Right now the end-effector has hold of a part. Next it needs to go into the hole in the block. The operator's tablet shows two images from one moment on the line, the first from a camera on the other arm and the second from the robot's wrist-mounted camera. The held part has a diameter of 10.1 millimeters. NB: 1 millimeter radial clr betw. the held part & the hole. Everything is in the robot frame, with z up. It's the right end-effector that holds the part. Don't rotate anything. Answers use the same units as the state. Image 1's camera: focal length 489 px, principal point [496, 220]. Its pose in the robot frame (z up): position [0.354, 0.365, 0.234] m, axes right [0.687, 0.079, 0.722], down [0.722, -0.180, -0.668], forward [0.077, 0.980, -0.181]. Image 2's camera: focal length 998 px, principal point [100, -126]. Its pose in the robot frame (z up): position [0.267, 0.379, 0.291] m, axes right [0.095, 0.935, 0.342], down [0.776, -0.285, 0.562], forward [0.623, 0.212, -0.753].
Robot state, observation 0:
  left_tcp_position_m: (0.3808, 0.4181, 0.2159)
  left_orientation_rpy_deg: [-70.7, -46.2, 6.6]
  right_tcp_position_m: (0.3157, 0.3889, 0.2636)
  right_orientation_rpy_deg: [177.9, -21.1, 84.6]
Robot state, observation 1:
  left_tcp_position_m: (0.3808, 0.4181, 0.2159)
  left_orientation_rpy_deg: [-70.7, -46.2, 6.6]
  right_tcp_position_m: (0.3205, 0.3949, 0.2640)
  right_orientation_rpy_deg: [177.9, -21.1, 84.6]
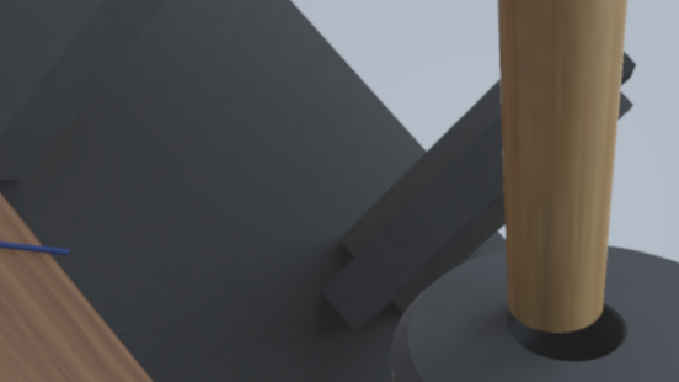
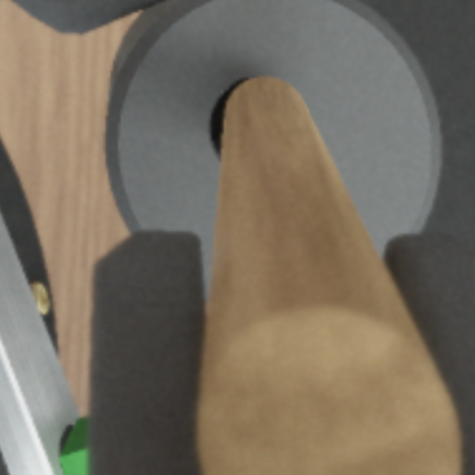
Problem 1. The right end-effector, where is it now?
(0.3205, 0.3949, 0.2640)
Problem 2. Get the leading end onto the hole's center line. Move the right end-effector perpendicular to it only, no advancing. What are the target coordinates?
(0.3215, 0.3938, 0.2647)
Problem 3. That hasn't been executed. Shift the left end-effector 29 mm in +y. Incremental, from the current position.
(0.0000, 0.0290, 0.0000)
